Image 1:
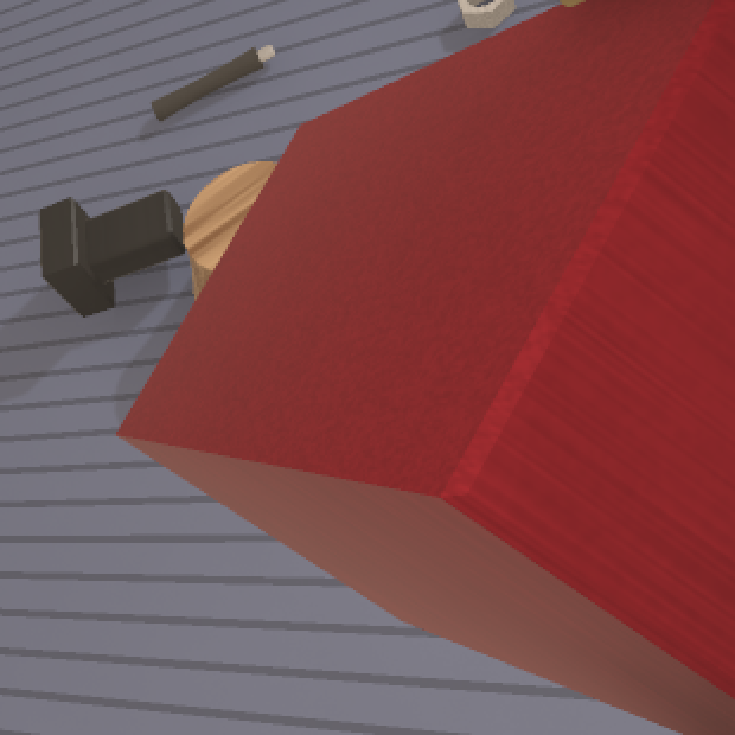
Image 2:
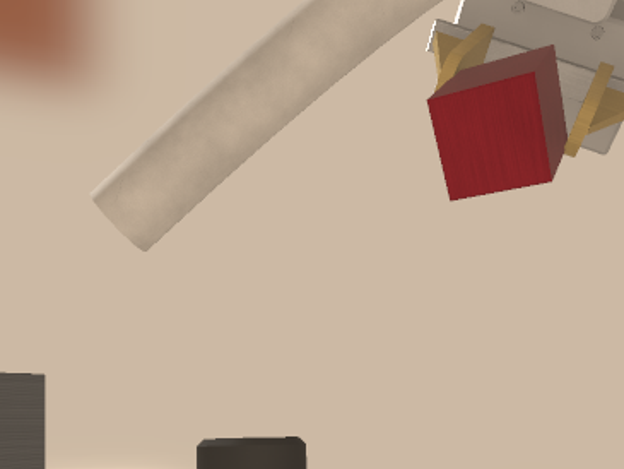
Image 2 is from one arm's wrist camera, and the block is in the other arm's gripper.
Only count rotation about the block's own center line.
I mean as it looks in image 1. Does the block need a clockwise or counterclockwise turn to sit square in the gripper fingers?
Counterclockwise
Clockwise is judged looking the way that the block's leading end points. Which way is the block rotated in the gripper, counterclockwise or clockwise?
Clockwise
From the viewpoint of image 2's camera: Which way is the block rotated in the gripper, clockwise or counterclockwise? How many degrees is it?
Counterclockwise, 32 degrees
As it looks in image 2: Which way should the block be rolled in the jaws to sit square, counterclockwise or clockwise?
Clockwise
